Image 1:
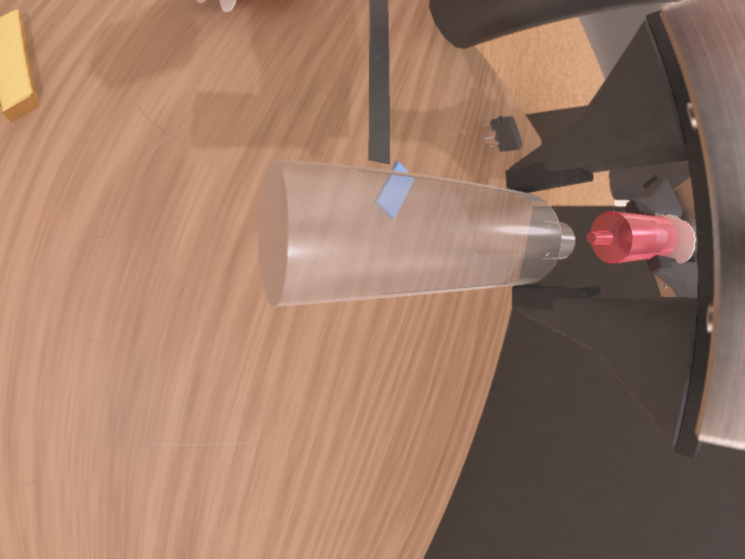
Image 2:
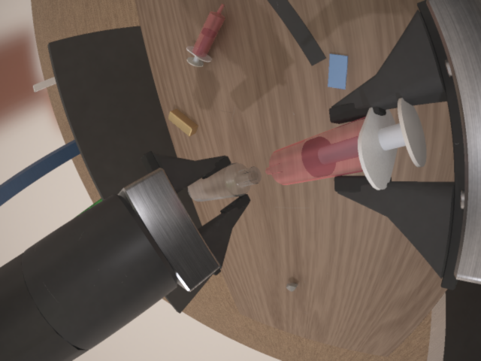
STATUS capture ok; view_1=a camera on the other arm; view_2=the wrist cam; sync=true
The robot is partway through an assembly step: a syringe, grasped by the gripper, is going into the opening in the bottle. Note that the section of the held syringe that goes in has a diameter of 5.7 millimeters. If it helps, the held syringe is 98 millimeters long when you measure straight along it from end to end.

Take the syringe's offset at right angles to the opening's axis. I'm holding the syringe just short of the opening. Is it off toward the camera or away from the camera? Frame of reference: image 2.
It's off toward the camera.

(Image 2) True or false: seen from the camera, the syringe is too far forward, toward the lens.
True

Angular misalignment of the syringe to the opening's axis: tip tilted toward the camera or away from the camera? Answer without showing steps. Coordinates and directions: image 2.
away

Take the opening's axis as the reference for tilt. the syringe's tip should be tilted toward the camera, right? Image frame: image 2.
yes

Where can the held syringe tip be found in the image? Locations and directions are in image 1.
(591, 237)

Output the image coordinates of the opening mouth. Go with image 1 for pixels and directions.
(559, 240)

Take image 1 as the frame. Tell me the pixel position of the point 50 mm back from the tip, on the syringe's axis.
(639, 236)

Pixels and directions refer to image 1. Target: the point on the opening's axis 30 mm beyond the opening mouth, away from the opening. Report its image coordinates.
(593, 243)

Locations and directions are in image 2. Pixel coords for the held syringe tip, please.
(268, 171)

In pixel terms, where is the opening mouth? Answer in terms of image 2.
(254, 175)

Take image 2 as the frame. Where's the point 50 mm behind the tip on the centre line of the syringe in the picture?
(324, 155)

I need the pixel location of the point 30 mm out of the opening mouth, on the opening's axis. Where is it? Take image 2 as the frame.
(283, 168)

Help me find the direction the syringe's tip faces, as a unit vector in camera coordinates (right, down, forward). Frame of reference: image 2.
[-0.47, 0.12, 0.88]

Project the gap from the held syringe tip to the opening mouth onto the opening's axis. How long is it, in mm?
19.7 mm

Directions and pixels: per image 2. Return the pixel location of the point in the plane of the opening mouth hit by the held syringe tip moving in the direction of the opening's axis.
(250, 175)

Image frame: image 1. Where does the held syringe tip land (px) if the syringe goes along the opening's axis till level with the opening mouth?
(568, 235)

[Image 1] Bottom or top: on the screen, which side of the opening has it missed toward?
top
